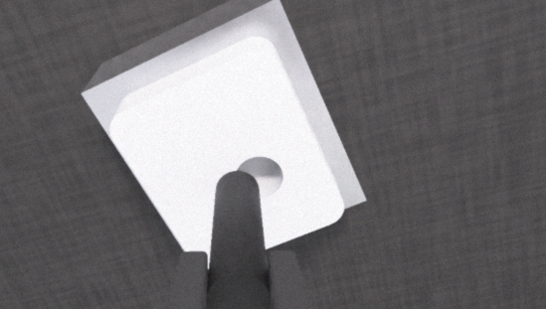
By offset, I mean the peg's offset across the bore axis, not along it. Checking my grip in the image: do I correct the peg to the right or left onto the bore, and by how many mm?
Right, 9.1 mm

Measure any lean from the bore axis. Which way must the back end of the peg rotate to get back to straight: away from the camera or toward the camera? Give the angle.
Away from the camera, 7°

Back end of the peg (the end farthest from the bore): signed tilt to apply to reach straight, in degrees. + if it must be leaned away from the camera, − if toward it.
7°
